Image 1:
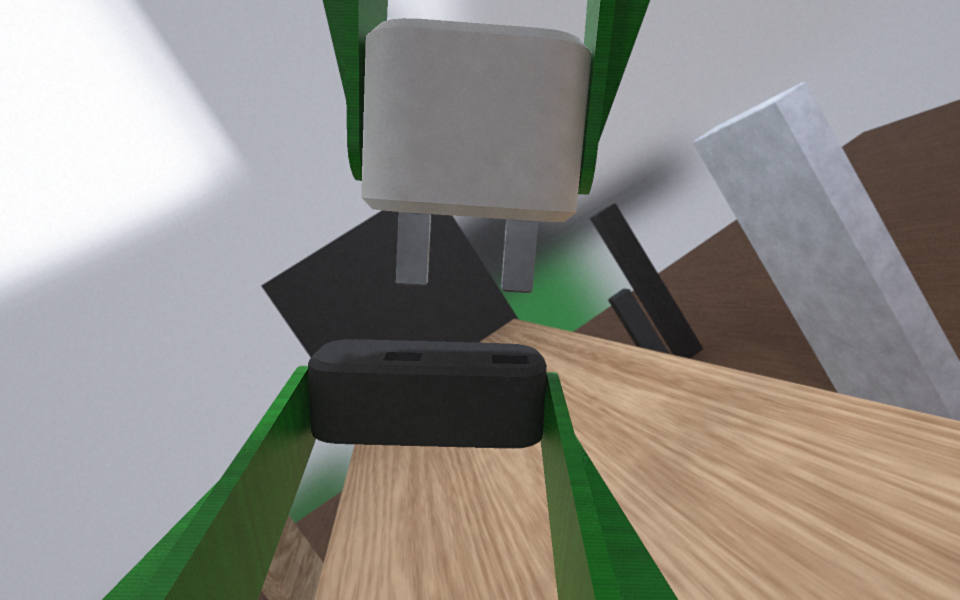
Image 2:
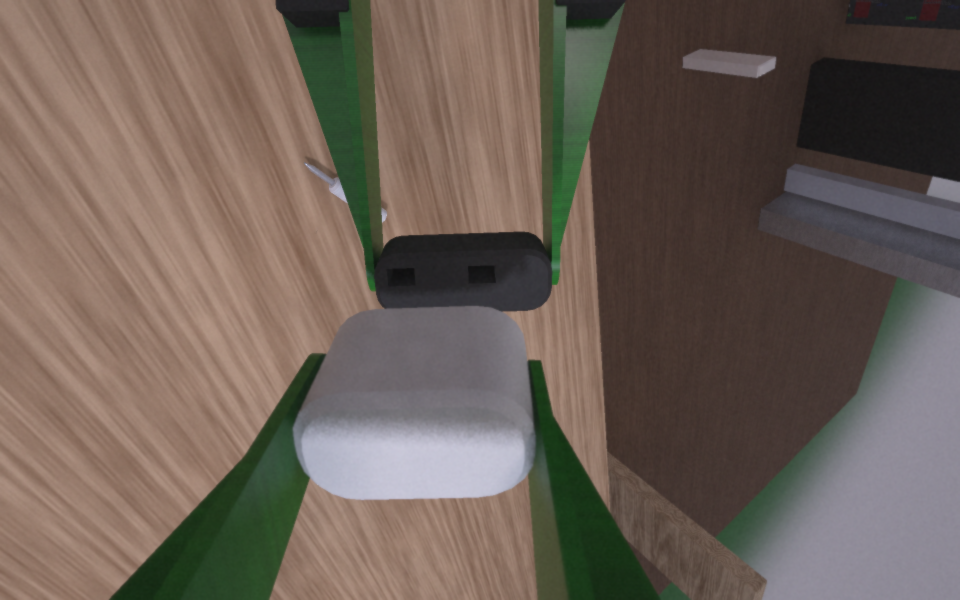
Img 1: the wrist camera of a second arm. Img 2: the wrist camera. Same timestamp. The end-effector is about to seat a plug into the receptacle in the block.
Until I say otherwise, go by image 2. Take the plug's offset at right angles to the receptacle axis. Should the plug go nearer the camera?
Yes

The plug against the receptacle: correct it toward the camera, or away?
toward the camera

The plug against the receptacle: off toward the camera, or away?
away

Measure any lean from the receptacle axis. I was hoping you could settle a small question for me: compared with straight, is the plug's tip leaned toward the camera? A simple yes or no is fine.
Yes

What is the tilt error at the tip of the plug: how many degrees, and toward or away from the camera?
3° toward the camera

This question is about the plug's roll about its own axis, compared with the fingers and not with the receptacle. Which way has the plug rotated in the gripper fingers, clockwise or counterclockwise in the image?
Counterclockwise

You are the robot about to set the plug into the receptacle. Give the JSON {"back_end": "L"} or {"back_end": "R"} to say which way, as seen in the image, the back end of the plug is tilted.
{"back_end": "L"}

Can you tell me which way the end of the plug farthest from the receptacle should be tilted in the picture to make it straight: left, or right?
Right
